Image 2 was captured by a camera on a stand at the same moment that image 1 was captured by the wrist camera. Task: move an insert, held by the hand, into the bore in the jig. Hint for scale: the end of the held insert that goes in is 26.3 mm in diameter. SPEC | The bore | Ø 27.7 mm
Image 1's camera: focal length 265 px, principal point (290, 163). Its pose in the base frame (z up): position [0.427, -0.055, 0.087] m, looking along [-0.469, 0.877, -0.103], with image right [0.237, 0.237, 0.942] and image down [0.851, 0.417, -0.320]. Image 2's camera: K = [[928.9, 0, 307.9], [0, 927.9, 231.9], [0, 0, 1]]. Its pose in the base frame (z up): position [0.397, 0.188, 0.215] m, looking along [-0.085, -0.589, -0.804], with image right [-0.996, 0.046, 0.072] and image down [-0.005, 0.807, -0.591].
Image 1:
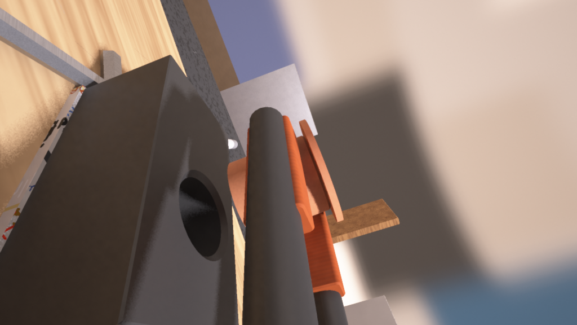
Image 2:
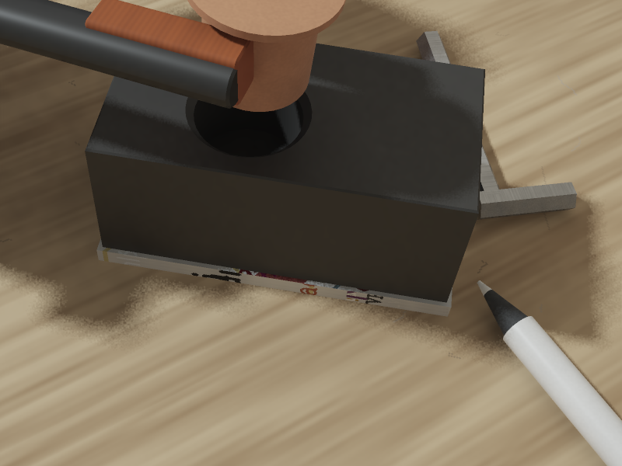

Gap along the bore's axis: 14.0 mm
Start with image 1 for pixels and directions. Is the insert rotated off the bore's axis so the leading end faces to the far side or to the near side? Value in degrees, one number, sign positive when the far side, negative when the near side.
-3
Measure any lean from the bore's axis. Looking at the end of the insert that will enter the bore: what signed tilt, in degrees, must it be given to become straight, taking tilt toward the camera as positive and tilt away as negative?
-3°
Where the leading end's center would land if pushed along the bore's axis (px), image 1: (207, 211)
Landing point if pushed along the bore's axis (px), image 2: (253, 111)
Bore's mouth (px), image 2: (249, 109)
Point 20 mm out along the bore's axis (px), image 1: (261, 195)
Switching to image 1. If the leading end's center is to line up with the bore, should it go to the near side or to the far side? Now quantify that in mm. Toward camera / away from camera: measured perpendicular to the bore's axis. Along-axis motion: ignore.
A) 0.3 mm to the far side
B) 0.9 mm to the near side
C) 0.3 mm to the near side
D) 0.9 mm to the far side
B
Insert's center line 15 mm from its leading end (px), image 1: (285, 183)
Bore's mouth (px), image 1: (206, 213)
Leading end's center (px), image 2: (254, 70)
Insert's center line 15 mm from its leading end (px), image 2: (260, 23)
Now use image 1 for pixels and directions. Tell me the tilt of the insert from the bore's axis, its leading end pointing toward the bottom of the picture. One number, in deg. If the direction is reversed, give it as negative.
2
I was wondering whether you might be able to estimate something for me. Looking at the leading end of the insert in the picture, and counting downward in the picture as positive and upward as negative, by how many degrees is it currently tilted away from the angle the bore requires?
+2°
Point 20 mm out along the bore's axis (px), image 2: (250, 50)
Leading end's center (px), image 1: (244, 198)
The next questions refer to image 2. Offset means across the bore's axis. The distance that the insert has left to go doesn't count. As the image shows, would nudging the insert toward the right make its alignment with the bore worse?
Yes
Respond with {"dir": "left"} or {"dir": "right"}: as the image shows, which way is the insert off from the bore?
{"dir": "right"}
